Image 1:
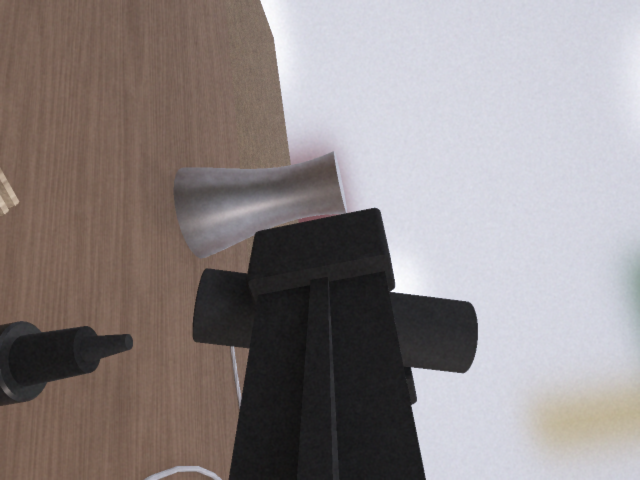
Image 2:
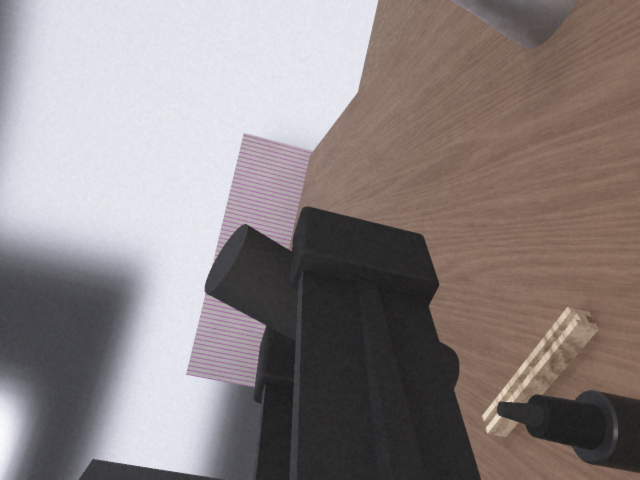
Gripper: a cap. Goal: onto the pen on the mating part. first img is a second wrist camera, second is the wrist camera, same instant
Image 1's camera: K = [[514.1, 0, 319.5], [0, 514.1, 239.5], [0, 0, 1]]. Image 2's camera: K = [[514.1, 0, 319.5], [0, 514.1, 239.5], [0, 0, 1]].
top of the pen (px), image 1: [129, 341]
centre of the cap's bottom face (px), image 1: [200, 304]
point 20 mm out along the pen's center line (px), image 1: [222, 324]
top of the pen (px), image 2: [500, 408]
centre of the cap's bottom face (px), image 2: [435, 377]
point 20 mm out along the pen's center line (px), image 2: [418, 392]
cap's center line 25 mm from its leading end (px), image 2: [353, 330]
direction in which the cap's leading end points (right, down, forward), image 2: [0.79, 0.50, 0.35]
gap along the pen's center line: 14 mm
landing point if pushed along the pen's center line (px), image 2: [490, 388]
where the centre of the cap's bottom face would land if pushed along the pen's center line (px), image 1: [136, 316]

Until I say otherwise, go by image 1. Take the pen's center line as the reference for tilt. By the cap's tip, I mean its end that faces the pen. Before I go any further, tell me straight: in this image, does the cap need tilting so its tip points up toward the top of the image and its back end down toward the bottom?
No

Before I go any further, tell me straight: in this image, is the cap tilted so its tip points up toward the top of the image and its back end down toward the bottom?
Yes

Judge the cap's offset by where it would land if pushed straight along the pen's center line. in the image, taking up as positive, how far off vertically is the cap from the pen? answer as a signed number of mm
+5 mm

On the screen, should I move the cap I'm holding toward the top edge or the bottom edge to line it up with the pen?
bottom

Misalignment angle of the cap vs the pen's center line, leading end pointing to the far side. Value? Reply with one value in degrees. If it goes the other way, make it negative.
-13

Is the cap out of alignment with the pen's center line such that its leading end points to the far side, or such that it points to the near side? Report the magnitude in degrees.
13° to the near side

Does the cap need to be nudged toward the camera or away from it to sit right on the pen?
Toward it

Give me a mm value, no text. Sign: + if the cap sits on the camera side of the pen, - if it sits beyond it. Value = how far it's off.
-5
